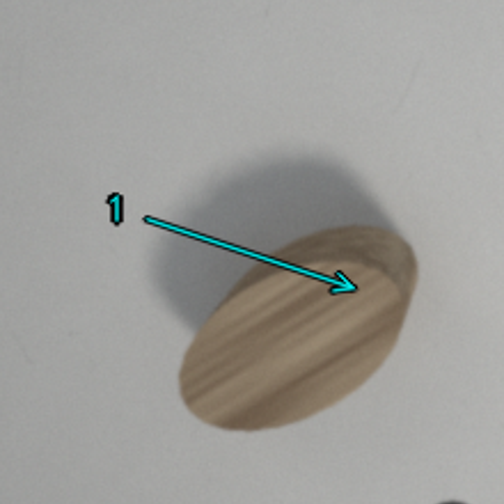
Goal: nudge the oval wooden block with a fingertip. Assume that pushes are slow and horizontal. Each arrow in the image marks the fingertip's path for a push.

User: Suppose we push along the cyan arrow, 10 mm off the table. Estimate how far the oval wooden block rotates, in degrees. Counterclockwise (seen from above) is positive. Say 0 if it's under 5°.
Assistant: -40
